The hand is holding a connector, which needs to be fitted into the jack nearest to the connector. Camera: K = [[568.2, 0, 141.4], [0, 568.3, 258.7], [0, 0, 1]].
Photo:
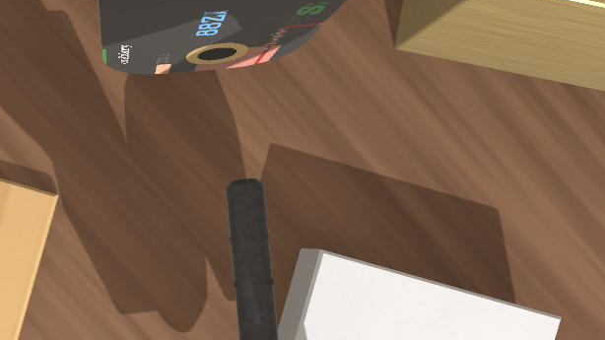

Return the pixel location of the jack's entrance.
[216, 54]
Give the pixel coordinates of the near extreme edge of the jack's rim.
[216, 47]
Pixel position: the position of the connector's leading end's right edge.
[257, 179]
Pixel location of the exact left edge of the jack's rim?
[197, 56]
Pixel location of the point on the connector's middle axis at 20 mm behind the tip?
[255, 300]
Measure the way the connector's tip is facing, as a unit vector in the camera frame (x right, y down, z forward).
[-0.09, -1.00, 0.02]
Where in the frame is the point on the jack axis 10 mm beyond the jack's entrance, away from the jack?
[221, 110]
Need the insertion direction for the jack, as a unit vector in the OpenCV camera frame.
[-0.09, -0.99, -0.04]
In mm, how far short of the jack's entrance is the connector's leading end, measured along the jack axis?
23 mm
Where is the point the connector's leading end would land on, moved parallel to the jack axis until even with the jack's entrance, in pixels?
[231, 40]
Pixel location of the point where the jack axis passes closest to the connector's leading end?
[228, 185]
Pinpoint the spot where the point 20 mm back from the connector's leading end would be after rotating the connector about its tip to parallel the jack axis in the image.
[254, 300]
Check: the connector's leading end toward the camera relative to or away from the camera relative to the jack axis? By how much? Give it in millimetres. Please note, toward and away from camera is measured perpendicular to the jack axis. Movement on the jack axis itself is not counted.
Toward, 6 mm
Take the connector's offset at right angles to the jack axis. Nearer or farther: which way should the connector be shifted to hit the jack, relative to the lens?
Farther
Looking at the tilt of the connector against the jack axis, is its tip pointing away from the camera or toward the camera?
Away
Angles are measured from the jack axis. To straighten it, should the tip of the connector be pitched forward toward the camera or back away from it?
The tip should be pitched forward toward the camera.
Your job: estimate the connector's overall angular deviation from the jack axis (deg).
3 degrees
